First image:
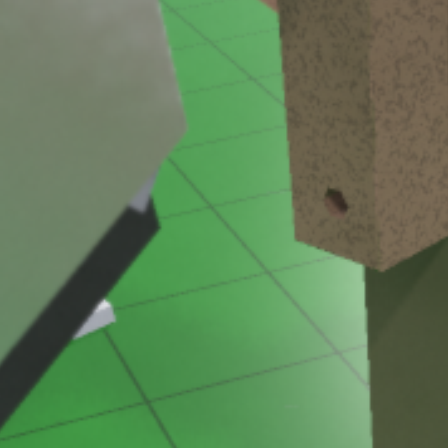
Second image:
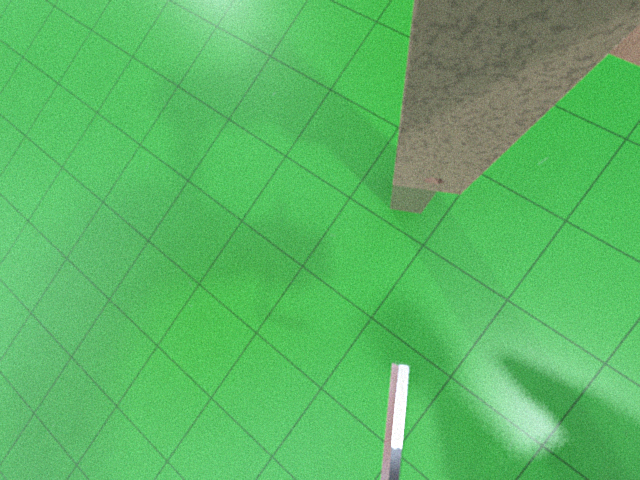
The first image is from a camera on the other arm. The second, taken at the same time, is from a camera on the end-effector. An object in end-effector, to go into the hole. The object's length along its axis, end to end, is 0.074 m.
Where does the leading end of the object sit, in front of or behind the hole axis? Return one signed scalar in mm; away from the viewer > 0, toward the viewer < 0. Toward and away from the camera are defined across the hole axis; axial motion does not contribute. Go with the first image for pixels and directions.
-0.7
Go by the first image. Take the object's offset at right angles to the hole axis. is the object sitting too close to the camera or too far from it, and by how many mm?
too close to the camera, 0.7 mm
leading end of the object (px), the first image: x=105, y=312
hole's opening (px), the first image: x=335, y=203
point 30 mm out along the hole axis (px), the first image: x=171, y=285
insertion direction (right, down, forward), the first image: [0.74, -0.41, 0.54]
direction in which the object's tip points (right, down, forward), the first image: [0.68, -0.35, 0.64]
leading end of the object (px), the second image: x=401, y=363
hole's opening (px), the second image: x=433, y=180
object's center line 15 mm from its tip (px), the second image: x=394, y=439
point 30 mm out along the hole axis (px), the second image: x=409, y=312
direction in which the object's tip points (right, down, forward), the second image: [0.14, -0.98, 0.16]
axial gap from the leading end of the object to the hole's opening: 40.8 mm
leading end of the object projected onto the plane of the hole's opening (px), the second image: x=435, y=179
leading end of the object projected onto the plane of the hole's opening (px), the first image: x=336, y=198
